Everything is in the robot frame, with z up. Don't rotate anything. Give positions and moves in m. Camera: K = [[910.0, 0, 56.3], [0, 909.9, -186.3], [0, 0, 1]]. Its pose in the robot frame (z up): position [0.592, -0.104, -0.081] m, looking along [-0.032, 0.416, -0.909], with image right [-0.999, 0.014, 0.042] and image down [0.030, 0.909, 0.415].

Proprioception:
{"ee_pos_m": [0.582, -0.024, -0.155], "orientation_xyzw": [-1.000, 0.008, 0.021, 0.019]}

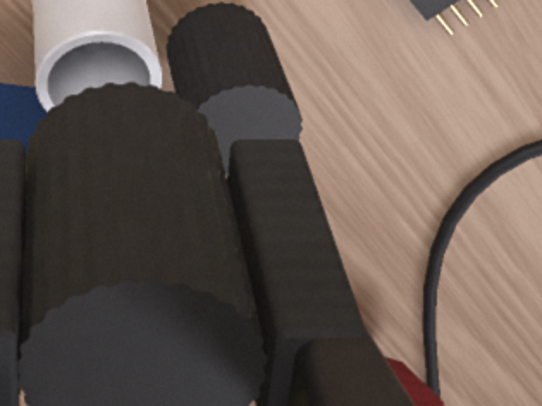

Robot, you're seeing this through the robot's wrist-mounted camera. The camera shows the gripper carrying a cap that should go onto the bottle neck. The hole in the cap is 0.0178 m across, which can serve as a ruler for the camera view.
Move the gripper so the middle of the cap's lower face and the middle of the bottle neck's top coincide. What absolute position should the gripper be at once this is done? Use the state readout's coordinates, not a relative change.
[0.584, -0.025, -0.167]
